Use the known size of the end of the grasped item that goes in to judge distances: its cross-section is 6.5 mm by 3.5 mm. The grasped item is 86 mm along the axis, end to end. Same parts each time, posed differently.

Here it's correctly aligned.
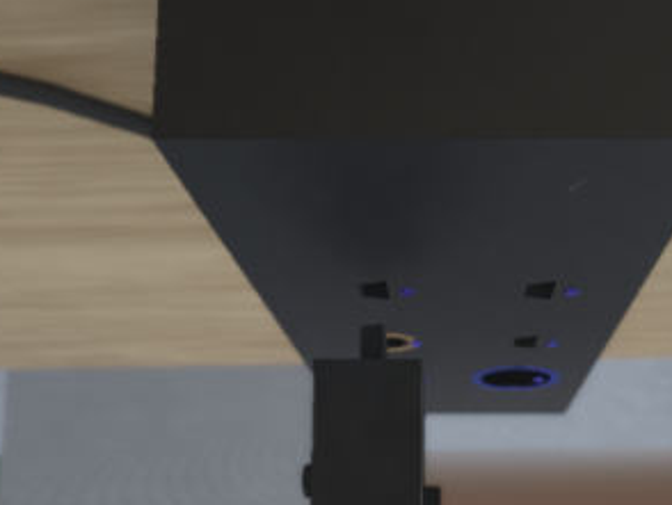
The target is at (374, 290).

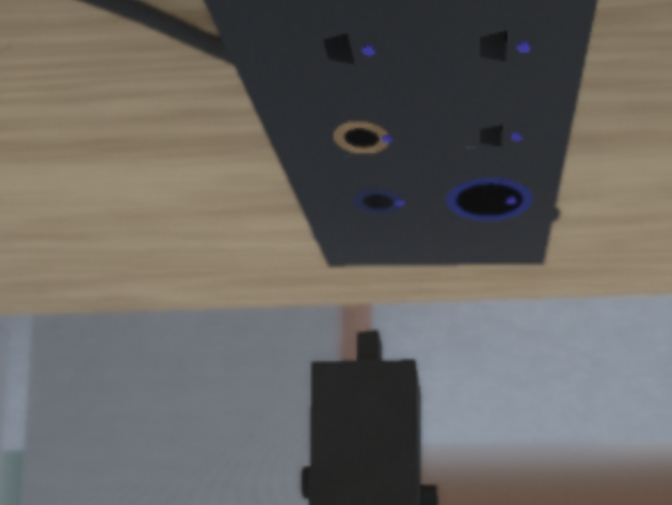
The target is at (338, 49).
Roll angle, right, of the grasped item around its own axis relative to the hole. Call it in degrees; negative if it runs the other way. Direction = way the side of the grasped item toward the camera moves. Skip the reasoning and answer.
+1.4
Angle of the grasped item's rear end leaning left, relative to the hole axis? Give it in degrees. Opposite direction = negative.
-0.6
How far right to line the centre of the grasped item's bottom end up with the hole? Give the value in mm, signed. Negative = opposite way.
-5.7
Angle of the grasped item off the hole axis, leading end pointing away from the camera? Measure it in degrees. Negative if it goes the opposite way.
+3.8
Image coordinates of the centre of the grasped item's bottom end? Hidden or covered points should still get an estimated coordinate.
(369, 336)

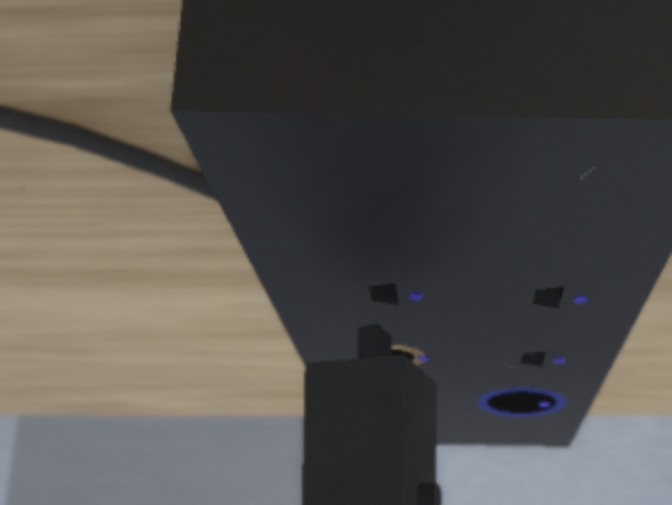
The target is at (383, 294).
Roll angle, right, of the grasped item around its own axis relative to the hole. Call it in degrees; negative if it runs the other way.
-15.0
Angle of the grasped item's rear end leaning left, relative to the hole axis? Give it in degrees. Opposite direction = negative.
-1.7
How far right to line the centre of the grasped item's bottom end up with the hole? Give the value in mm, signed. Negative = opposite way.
+1.2
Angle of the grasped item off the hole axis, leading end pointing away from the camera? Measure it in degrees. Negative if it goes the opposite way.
-4.9
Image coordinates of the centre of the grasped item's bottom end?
(374, 330)

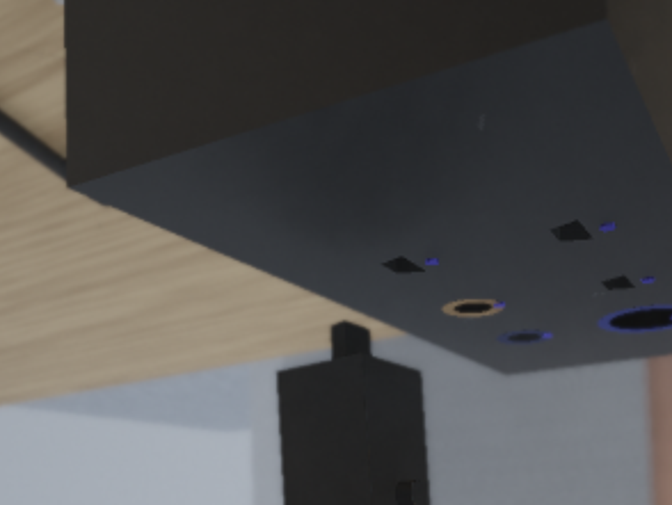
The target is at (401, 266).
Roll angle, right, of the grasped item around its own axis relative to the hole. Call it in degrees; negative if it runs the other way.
-3.3
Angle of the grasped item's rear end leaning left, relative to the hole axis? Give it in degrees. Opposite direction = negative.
-1.7
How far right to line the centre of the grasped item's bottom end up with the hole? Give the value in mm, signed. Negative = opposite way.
+8.1
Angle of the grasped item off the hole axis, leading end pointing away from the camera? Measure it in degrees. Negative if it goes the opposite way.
+1.0
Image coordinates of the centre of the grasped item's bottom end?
(348, 326)

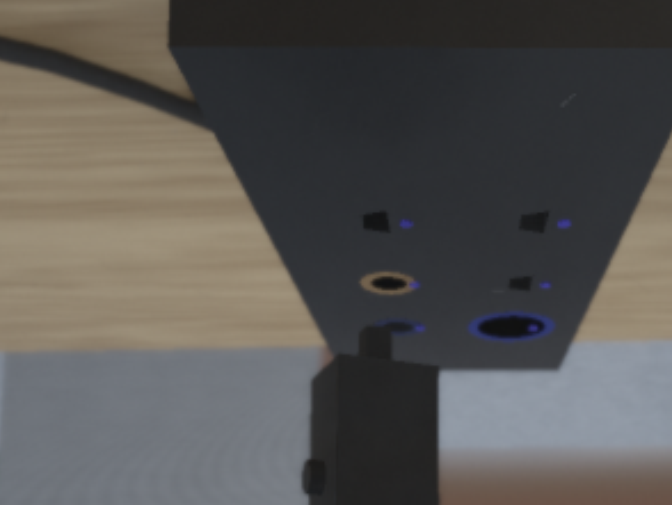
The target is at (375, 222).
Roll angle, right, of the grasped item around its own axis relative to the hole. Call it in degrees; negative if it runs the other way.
+24.3
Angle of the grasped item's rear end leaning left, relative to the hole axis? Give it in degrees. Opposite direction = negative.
0.0
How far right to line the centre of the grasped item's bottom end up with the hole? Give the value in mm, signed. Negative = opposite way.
0.0
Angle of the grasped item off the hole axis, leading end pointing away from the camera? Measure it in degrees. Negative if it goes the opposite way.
0.0
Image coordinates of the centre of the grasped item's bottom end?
(373, 330)

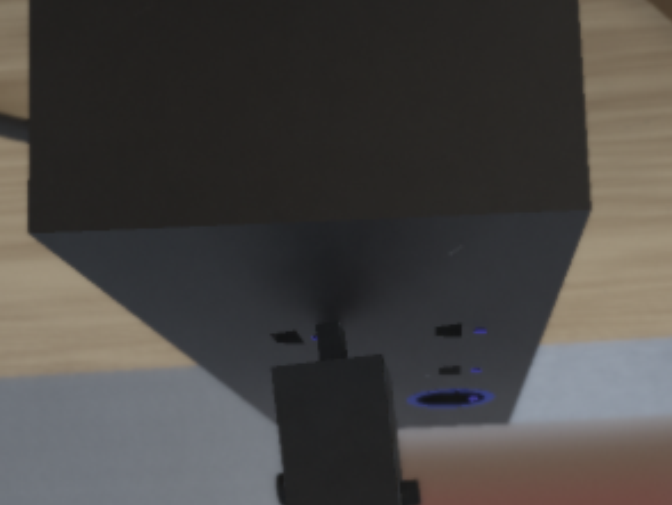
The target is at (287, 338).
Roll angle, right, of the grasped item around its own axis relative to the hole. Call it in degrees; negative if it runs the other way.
-0.3
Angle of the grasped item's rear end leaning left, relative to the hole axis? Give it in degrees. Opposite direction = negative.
-4.6
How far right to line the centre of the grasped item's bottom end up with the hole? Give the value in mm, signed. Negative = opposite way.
-6.3
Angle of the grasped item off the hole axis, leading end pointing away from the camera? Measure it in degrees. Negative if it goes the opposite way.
-2.1
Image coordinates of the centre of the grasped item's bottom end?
(329, 326)

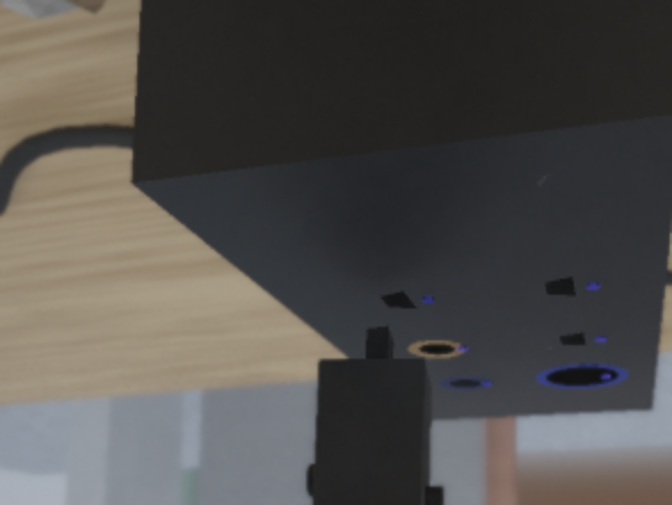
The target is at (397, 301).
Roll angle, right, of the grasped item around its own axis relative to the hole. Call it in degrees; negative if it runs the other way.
+10.3
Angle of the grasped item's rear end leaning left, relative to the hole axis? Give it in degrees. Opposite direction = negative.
+1.0
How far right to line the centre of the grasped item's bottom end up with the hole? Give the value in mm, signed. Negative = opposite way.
+2.6
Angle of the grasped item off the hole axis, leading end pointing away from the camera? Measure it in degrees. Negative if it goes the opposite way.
+1.5
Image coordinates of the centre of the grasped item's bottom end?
(380, 333)

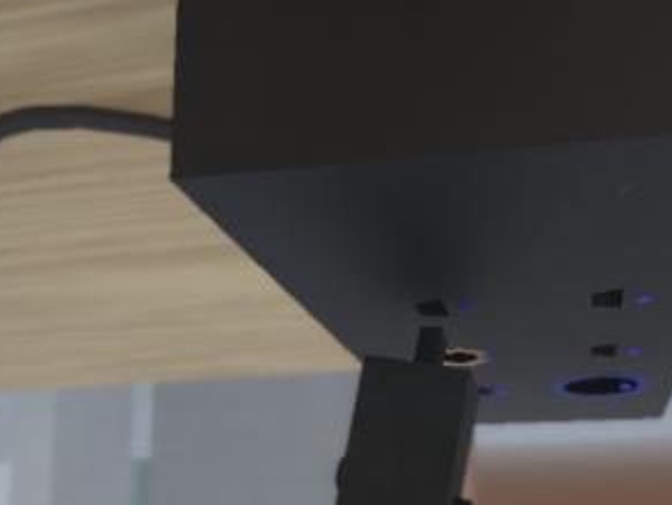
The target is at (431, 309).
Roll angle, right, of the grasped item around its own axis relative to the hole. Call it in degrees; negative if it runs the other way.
+2.6
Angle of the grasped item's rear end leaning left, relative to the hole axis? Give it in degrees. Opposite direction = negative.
+10.3
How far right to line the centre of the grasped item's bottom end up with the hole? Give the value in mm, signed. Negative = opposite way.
-0.4
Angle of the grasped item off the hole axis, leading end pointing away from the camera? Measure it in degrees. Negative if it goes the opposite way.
-2.4
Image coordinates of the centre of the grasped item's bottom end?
(433, 332)
